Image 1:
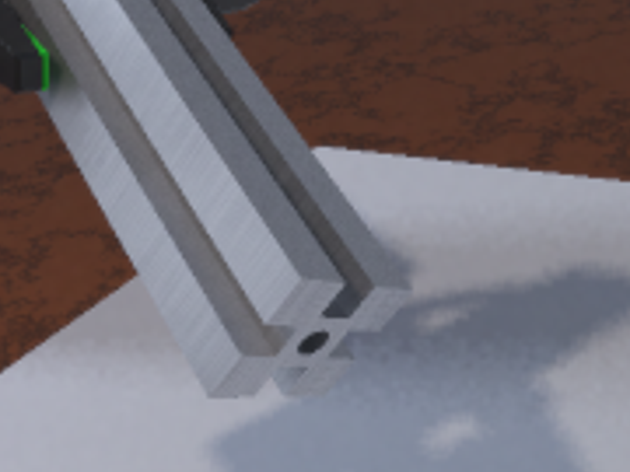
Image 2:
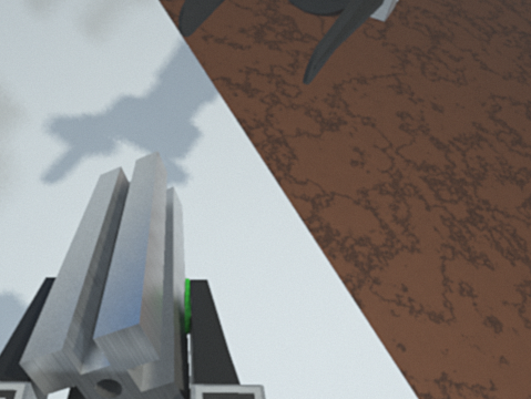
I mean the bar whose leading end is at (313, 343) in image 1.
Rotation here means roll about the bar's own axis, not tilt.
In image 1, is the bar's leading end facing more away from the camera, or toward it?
toward

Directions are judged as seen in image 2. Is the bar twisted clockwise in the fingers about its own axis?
no

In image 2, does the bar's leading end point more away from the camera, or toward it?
away

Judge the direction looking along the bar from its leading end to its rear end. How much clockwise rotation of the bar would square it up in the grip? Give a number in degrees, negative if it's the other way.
-24.0
